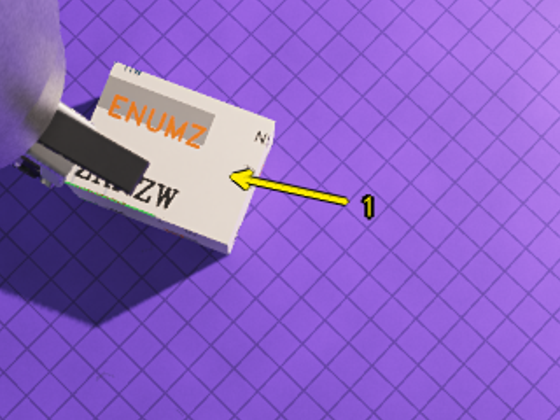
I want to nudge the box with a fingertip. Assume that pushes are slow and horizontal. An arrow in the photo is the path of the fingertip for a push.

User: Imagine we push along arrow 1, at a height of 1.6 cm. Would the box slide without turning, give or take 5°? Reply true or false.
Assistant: true
